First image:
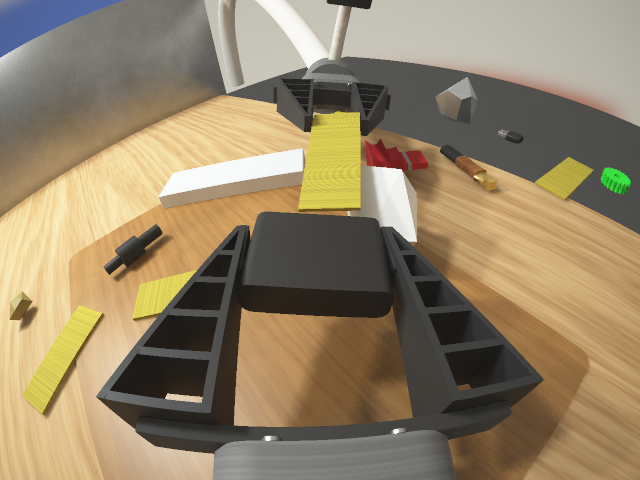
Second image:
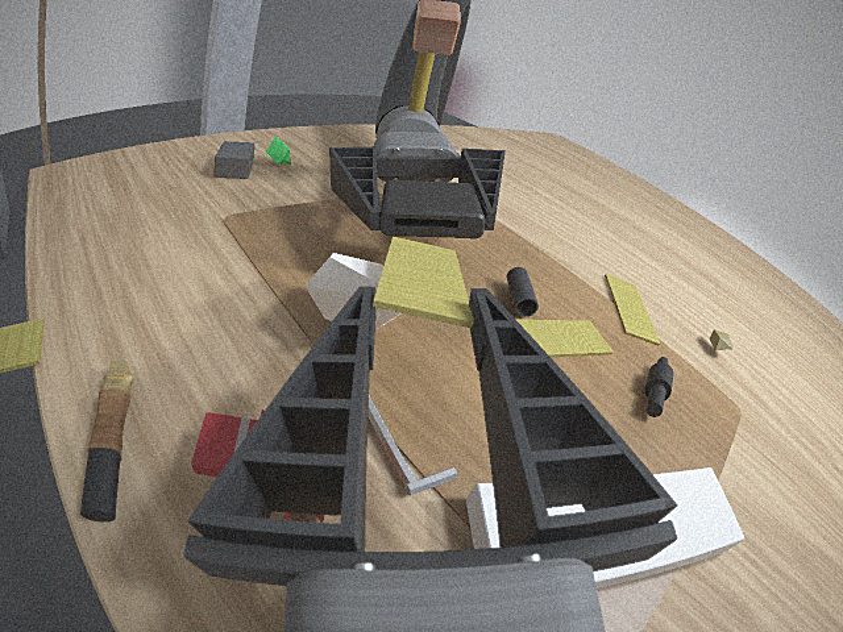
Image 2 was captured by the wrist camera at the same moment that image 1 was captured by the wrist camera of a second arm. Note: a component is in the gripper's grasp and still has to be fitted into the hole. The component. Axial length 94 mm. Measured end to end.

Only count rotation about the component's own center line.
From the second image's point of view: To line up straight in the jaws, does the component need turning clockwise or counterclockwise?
Counterclockwise
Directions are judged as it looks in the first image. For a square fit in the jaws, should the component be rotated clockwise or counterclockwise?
Clockwise
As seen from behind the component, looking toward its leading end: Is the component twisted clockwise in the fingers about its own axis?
Yes
